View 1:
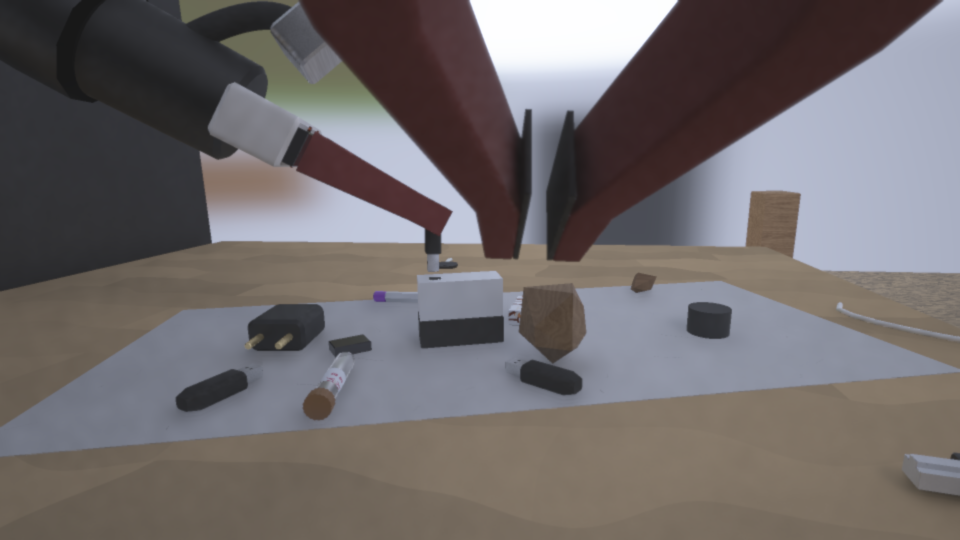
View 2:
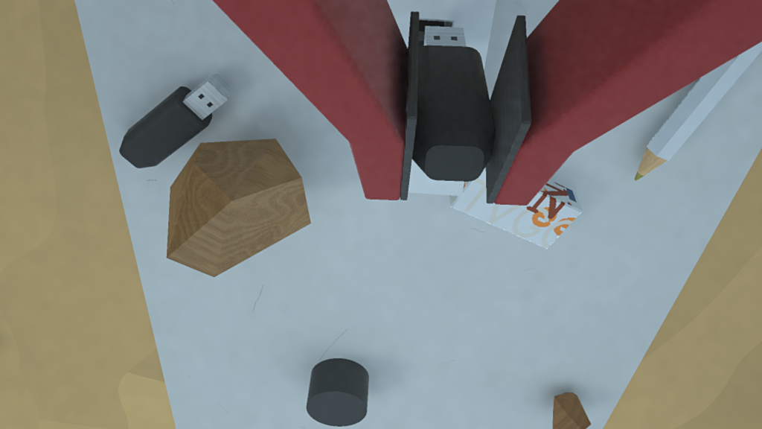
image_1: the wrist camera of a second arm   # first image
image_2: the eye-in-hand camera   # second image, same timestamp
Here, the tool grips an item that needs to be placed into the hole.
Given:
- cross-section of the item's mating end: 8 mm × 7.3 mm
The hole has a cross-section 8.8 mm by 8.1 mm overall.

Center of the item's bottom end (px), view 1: (432, 270)
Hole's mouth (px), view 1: (435, 278)
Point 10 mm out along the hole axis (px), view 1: (434, 263)
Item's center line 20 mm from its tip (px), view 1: (432, 240)
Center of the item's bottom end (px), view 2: (442, 42)
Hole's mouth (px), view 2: (430, 38)
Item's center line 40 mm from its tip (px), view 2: (452, 149)
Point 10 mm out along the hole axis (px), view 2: (432, 57)
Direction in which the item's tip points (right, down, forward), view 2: [0.03, -0.66, 0.75]
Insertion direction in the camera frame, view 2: [0.03, -0.63, 0.78]
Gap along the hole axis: 4.9 mm
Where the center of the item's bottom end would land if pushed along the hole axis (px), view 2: (441, 33)
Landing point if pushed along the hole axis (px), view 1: (433, 277)
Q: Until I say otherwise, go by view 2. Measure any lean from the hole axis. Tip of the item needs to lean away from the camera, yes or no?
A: Yes
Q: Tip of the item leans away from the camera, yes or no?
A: No
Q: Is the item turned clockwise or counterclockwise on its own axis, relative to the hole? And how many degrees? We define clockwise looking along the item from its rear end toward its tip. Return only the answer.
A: Counterclockwise, 2°
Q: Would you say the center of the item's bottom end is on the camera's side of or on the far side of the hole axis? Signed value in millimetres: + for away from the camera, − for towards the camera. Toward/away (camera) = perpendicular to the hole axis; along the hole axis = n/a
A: -0.8
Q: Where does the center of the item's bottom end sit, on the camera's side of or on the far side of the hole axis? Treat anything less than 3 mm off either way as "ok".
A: ok
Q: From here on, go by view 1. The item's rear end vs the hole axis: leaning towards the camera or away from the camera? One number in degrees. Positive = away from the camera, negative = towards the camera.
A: 0
